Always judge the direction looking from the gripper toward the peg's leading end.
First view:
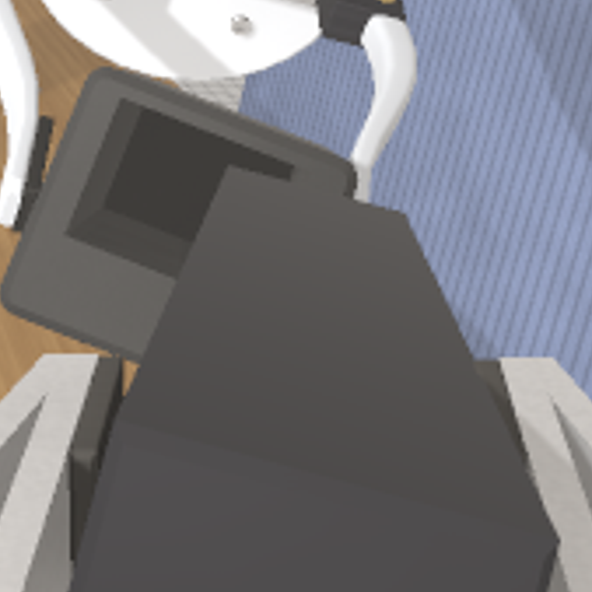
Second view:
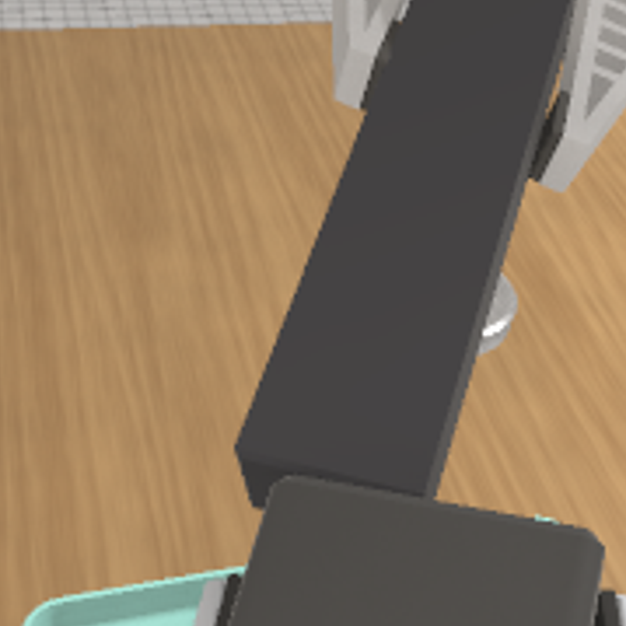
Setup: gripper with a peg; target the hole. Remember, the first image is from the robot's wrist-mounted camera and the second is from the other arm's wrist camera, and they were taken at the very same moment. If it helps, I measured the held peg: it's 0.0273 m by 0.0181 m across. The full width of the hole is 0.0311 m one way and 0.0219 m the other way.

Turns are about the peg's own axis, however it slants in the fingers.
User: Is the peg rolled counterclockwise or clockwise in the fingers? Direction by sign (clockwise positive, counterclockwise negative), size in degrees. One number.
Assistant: 14

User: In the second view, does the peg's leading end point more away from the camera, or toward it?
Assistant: Toward

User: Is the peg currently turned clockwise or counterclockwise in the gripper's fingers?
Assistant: Clockwise
